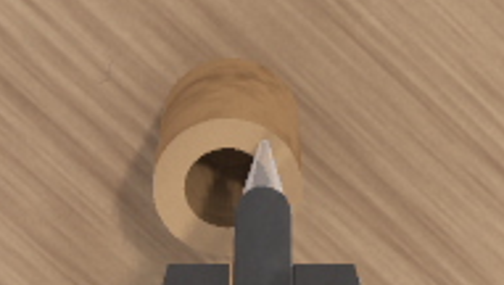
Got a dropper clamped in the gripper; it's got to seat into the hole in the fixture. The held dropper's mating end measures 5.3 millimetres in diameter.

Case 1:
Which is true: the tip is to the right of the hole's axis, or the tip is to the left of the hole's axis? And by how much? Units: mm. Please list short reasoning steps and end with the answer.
Tip at (263, 143), hole at (227, 188)
Gap along the axis ≈ 0.2 mm
Pushed straight in, it lands at (263, 142)
Its miss has a component of 35.5 px right
Scale that way ≈ 8.32 px/mm
Offset = 35.5 / 8.32 = 4.3 mm
Answer: right, 4.3 mm
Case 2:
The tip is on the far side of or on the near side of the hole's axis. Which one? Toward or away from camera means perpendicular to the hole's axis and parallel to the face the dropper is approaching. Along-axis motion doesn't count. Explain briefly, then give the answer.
Tip at (263, 143), hole at (227, 188)
Gap along the axis ≈ 0.2 mm
Pushed straight in, it lands at (263, 142)
Its miss has a component of 46.1 px to the near side
Scale that way ≈ 7.68 px/mm
Offset = 46.1 / 7.68 = 6.0 mm
Answer: near side
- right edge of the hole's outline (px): (270, 188)
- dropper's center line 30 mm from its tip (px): (262, 260)
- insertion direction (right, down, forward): [0.00, -0.26, 0.97]
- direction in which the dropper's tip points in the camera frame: [0.01, -0.24, 0.97]
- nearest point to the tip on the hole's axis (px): (227, 188)
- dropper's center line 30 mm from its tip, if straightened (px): (264, 263)
